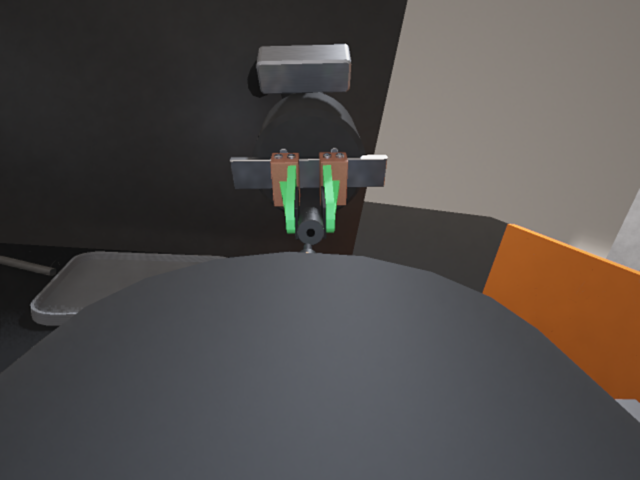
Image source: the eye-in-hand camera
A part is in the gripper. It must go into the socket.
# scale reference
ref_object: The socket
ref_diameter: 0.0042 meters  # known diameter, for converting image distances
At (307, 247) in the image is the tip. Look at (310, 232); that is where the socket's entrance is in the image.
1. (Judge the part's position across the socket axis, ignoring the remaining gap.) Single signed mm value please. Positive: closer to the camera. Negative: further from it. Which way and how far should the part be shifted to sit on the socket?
1.8
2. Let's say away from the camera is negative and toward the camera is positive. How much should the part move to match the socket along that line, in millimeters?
+1.8 mm
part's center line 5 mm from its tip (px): (307, 251)
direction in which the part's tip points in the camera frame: [-0.03, -0.35, 0.94]
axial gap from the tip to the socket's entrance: 13.7 mm
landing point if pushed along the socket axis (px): (307, 236)
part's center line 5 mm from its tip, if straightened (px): (307, 251)
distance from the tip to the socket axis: 2.3 mm
